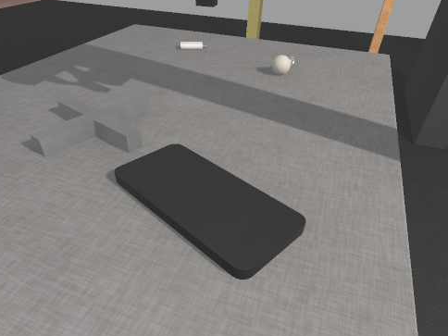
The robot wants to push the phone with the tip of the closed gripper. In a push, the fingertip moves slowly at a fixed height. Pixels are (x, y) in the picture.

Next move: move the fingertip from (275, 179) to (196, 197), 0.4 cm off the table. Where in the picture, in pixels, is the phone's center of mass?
(202, 197)

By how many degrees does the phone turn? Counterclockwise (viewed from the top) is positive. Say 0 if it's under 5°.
0
